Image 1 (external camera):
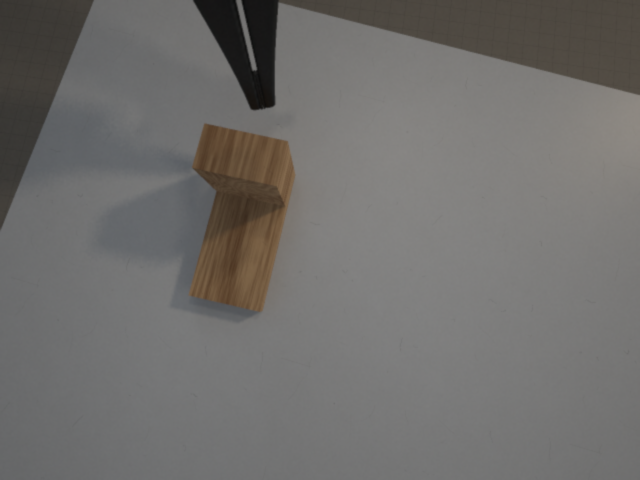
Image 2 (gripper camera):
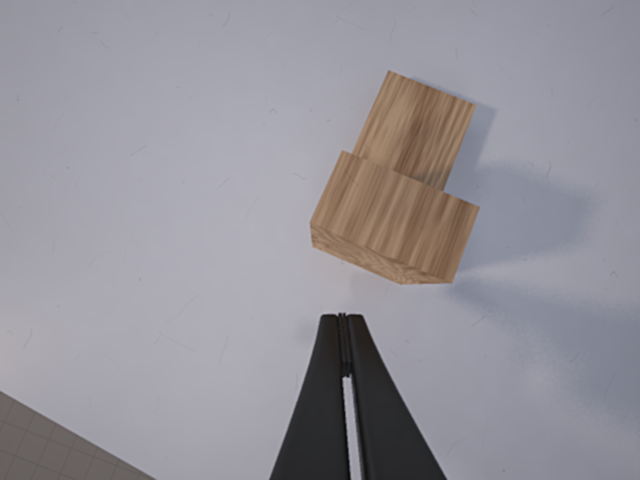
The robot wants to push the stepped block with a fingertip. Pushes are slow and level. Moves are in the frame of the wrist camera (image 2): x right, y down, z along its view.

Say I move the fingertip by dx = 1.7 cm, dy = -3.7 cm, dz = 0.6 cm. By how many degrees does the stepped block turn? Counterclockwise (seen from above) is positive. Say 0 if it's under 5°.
0

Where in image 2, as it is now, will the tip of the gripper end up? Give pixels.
(381, 226)

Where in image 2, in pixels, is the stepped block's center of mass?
(387, 200)

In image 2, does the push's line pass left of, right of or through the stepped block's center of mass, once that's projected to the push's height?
Through it
